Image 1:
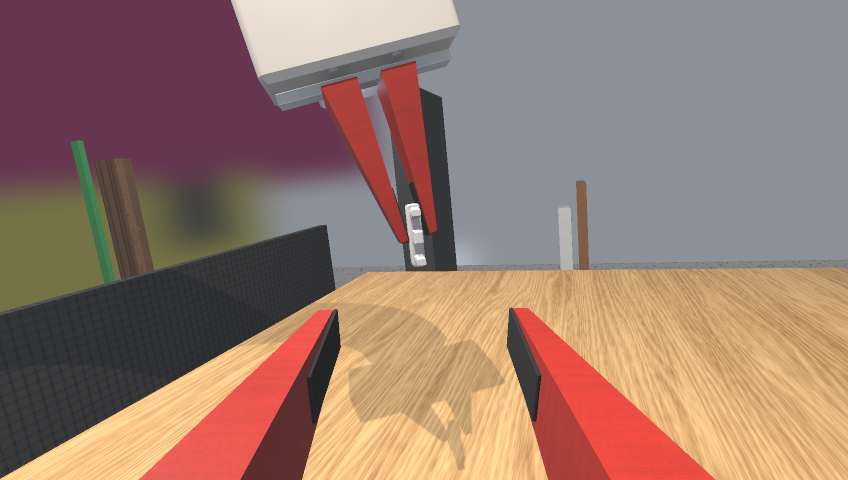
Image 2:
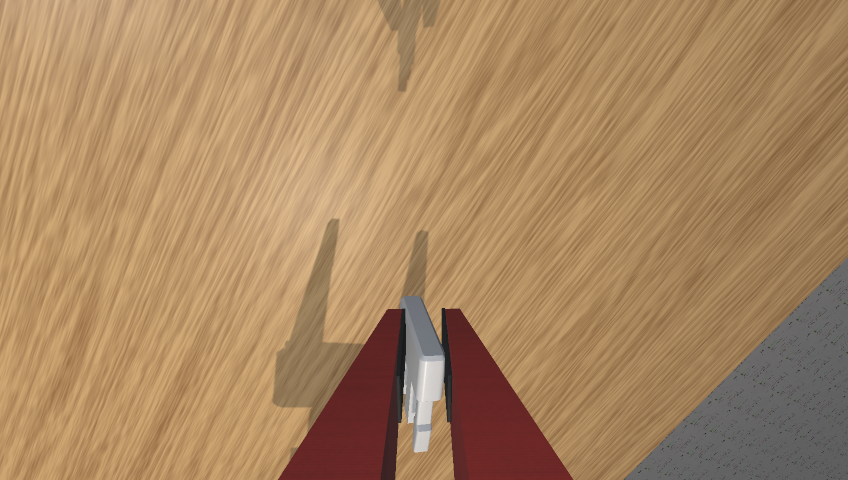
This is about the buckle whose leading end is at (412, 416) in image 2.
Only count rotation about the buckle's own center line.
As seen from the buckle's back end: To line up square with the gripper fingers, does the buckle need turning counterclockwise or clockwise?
clockwise
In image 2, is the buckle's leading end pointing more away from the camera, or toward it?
away
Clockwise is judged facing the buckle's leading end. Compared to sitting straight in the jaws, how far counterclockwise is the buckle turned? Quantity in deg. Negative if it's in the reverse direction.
-12
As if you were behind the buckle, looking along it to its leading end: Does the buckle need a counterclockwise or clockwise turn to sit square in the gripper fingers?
clockwise
